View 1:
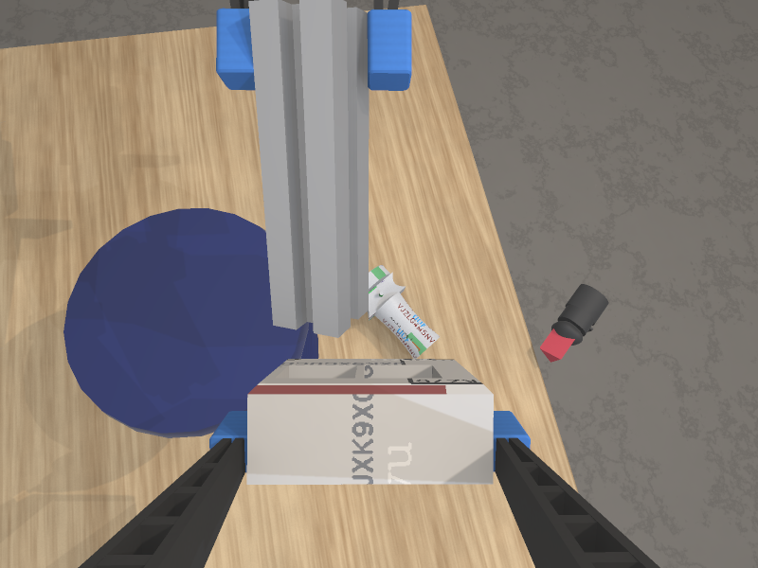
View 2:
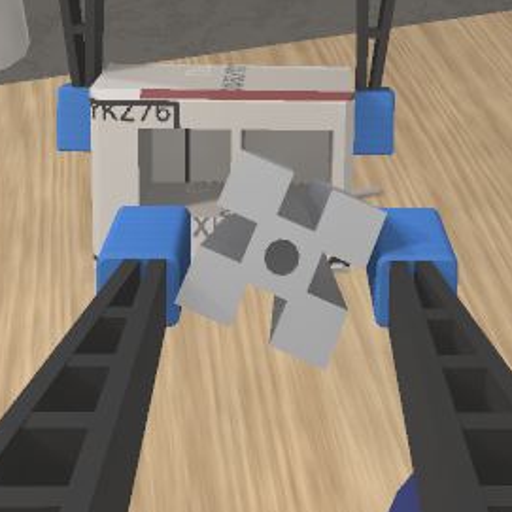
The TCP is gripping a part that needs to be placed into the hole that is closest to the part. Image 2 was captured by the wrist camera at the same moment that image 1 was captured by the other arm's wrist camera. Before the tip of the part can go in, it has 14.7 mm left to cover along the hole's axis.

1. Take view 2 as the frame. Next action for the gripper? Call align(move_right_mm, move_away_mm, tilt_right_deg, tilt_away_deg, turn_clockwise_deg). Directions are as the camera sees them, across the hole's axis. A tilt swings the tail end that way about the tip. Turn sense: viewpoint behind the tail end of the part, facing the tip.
align(0.4, -3.8, 0, 21, -22)
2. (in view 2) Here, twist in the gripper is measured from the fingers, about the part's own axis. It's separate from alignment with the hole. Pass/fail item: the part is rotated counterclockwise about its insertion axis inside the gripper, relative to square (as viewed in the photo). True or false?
False
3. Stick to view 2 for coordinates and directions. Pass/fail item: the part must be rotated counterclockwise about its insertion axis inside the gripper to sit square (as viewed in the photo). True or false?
True
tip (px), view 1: [322, 317]
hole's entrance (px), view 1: [319, 371]
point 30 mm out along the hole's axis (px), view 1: [320, 263]
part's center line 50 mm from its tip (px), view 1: [316, 133]
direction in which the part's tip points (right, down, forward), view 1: [-0.01, 0.94, 0.34]
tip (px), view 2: [284, 218]
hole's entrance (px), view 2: [286, 174]
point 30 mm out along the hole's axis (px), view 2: [285, 233]
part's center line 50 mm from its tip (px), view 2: [282, 238]
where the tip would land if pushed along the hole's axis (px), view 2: [284, 190]
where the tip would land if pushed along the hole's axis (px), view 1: [322, 368]
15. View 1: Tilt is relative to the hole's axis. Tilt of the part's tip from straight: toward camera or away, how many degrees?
Away, 20°
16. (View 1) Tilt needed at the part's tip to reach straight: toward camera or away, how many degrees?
Toward, 20°
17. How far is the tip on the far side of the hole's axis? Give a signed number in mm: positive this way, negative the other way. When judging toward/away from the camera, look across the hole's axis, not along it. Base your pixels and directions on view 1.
3.7
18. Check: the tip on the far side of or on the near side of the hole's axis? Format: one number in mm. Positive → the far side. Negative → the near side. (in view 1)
3.7
